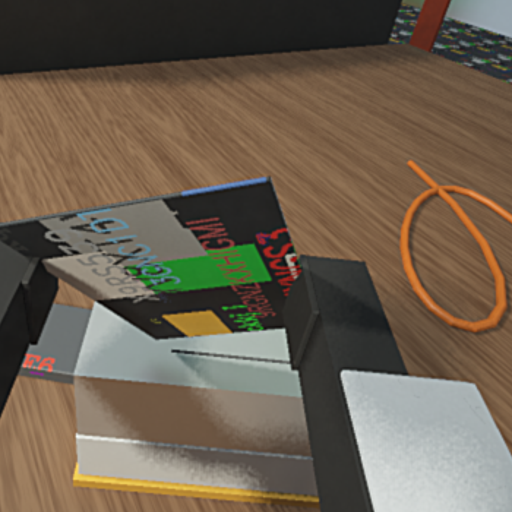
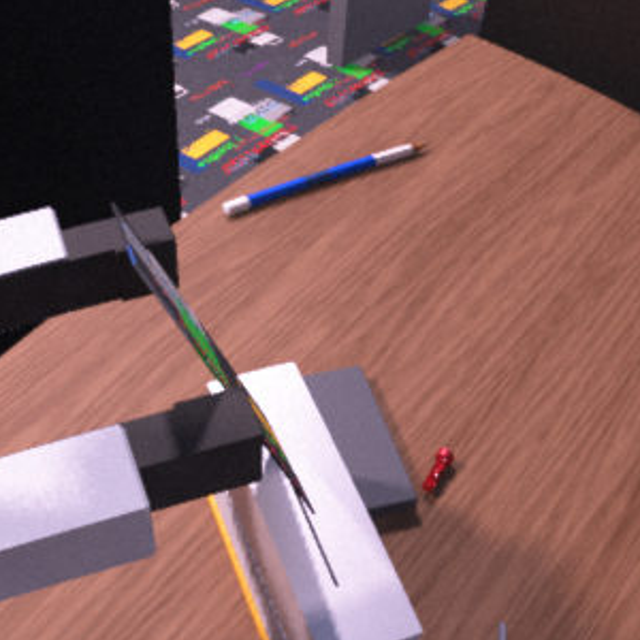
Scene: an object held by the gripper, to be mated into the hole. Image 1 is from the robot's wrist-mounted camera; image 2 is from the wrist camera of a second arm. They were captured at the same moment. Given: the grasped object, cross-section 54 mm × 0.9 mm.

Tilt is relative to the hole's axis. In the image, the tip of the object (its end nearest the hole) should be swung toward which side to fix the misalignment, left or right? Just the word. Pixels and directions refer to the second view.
left
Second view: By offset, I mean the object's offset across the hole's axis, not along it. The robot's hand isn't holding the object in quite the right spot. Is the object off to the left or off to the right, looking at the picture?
It's off to the left.
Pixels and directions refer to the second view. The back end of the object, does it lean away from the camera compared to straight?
Yes
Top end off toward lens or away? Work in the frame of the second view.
away
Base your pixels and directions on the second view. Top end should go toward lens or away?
toward
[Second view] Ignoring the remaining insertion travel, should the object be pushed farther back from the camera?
No.
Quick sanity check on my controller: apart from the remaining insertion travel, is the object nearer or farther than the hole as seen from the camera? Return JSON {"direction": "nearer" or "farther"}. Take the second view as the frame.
{"direction": "farther"}
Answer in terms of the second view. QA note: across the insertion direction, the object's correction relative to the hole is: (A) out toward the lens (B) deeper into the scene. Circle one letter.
A
